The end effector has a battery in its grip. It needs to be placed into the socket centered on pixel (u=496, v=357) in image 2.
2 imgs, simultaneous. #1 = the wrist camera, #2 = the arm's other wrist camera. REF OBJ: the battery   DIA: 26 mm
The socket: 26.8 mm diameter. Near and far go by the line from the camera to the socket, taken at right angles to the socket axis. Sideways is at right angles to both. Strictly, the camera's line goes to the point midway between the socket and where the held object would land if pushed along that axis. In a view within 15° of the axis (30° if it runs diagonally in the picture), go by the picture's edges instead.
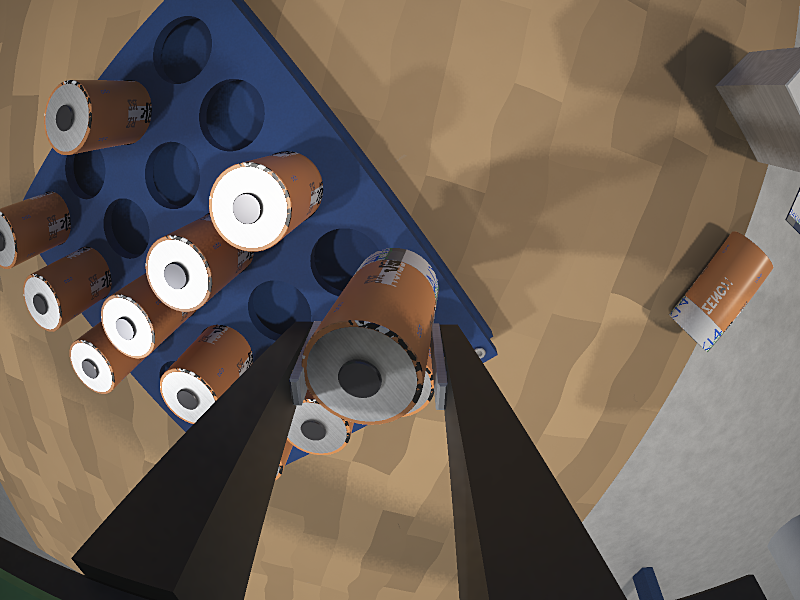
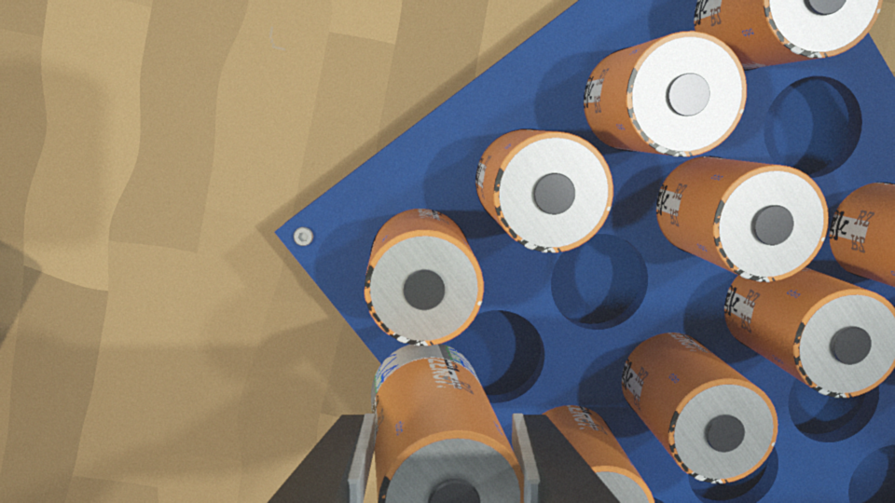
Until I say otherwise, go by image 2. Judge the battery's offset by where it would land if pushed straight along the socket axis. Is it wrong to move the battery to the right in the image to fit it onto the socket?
No
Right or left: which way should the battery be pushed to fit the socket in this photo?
It should be pushed to the right.
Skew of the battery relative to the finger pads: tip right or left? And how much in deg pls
left, 7°
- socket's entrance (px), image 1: [345, 263]
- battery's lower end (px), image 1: [396, 287]
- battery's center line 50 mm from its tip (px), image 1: [360, 377]
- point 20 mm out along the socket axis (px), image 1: [334, 283]
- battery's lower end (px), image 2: [424, 393]
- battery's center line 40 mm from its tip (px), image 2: [446, 473]
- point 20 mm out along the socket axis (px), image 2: [507, 383]
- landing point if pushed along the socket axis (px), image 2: [422, 360]
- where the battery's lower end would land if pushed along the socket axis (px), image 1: [401, 263]
